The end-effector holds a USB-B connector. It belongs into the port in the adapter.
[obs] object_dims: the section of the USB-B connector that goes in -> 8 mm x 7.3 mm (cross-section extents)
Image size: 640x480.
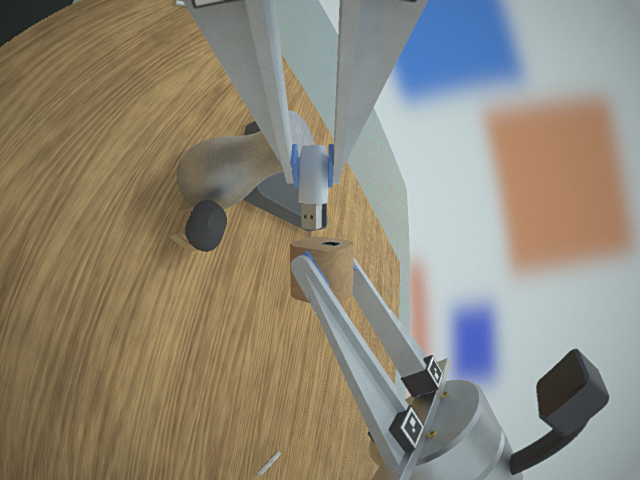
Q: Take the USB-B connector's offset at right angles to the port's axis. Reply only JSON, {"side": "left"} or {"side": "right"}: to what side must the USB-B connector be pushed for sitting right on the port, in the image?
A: {"side": "right"}

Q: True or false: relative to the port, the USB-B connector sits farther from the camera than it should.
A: False
